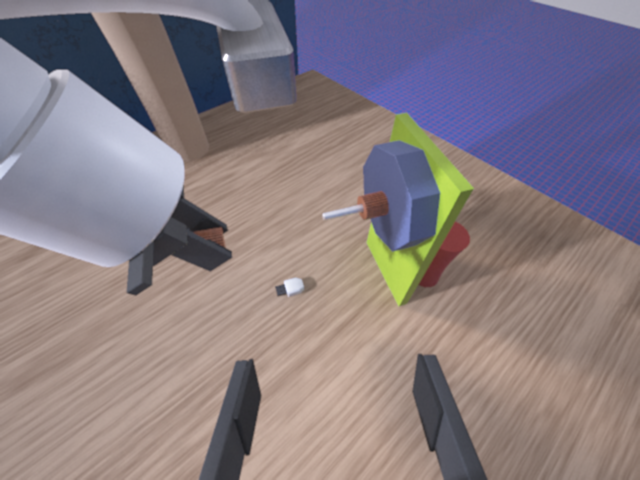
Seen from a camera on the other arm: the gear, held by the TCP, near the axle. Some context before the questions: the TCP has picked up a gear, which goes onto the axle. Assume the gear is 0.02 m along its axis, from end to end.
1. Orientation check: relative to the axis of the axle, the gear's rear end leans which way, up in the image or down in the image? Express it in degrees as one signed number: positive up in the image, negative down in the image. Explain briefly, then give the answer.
Leading end at x=224, y=240
10 mm back along its center line: x=210, y=243
If it were straight, that would be at x=210, y=243
The difference has a component of 0.8 px up in the image
At about 1.3 px/mm, that's 0.8 / 1.3 = 0.6 mm
Its rear end leans asin(0.6 / 10) = 3° that way, so its leading end points down in the image
Answer: +3
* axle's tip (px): x=323, y=217
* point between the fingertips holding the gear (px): x=219, y=247
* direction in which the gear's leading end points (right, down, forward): [0.95, -0.18, 0.26]
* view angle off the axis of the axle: 78°
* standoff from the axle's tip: 81.1 mm
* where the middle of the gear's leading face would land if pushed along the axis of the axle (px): x=323, y=217
